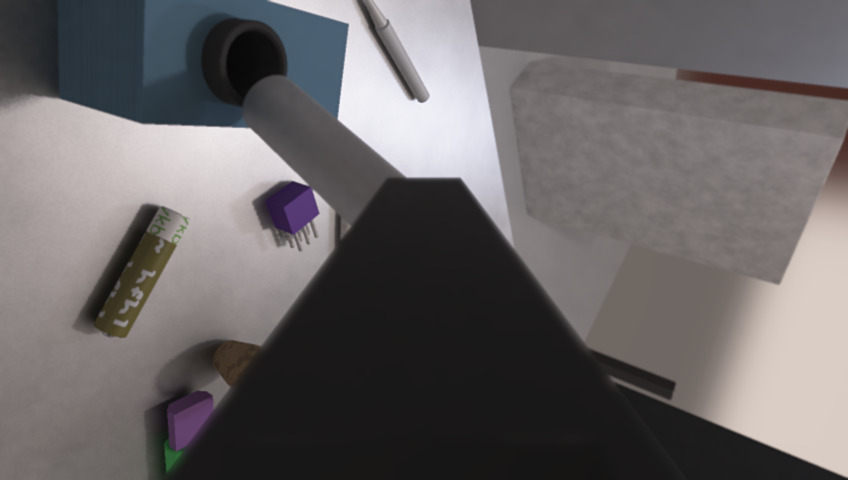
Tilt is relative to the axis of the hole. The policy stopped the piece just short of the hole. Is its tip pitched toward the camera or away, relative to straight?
Its tip is pitched away from the camera.
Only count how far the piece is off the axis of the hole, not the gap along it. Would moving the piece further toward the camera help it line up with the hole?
Yes
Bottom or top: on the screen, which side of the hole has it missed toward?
bottom
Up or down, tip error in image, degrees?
Up 20°
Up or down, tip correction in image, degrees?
Down 20°
